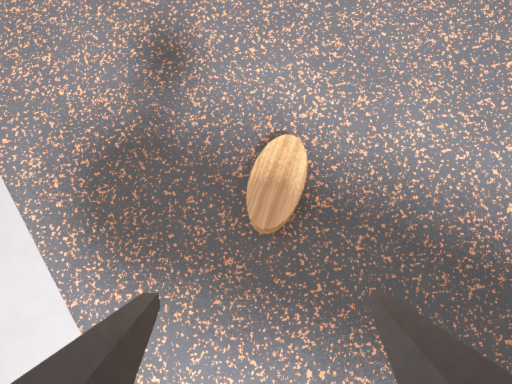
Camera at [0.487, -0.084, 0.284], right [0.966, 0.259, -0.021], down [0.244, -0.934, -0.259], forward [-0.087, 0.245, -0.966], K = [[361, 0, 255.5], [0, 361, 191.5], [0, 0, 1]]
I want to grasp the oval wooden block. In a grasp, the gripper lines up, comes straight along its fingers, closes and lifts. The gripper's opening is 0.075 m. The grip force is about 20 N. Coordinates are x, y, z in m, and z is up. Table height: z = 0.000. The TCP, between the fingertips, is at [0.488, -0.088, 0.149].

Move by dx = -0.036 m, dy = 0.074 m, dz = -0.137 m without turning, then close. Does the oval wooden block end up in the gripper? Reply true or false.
false
